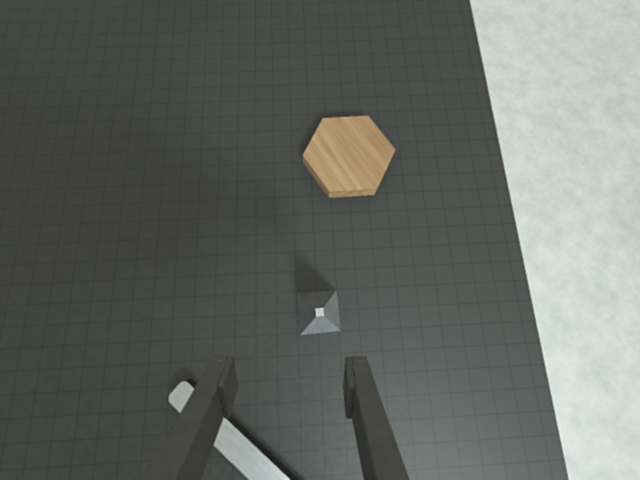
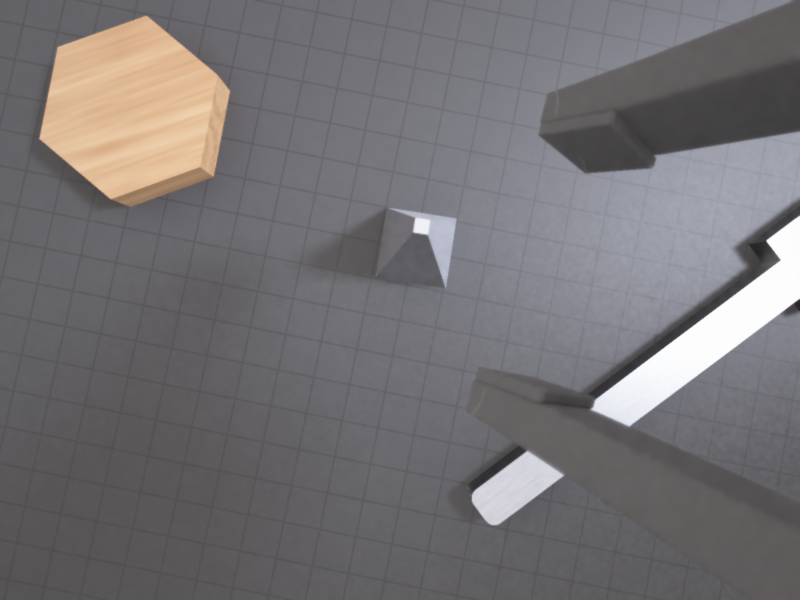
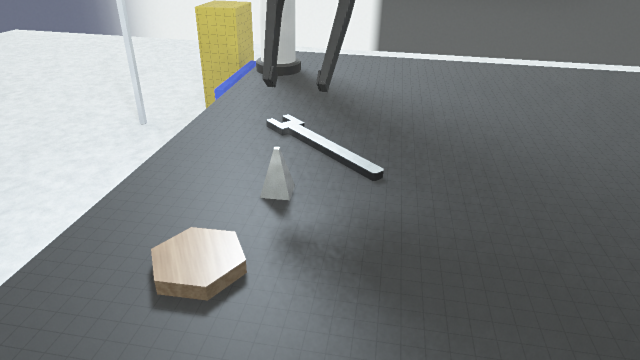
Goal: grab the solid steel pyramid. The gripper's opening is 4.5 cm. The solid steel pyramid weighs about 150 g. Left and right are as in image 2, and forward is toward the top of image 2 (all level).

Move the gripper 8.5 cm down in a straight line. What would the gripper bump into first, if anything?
Nothing
